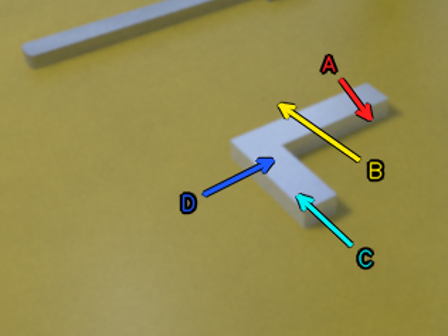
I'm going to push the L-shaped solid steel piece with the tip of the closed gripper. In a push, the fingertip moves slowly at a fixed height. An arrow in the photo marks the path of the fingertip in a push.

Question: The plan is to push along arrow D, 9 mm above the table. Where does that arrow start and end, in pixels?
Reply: From (204, 194) to (271, 160)

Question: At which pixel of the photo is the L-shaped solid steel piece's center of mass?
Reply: (305, 145)

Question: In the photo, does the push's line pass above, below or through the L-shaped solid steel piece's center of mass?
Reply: Through it

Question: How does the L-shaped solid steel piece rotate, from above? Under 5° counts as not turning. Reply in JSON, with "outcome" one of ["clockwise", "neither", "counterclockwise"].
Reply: {"outcome": "neither"}
